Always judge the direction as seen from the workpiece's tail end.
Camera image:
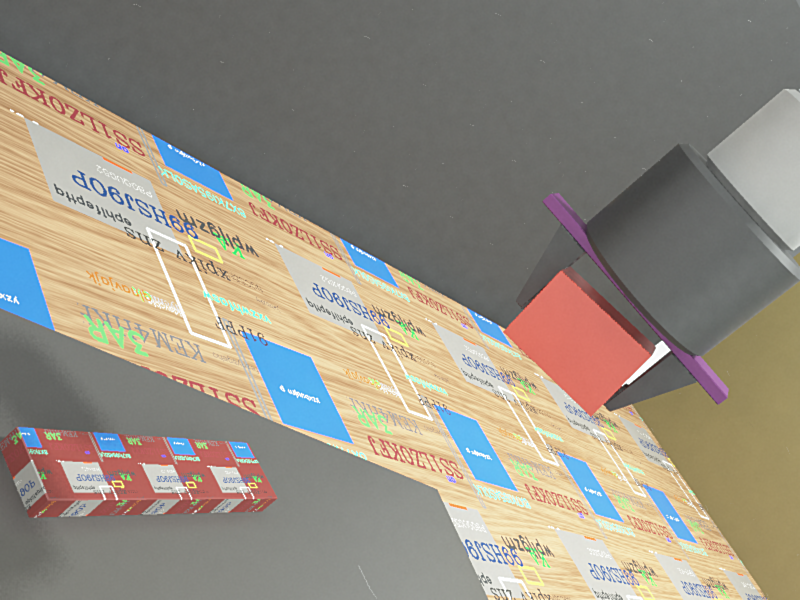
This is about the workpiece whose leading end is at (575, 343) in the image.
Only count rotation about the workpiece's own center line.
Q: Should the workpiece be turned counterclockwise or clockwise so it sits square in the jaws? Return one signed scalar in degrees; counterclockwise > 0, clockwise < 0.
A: 6
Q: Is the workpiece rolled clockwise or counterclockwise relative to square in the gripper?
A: Clockwise
